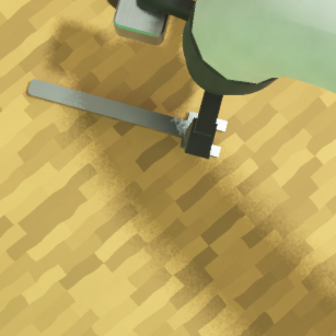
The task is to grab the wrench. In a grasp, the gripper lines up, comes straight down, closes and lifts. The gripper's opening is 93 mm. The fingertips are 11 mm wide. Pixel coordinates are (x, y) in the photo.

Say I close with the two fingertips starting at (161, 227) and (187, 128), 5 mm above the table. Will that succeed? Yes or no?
No
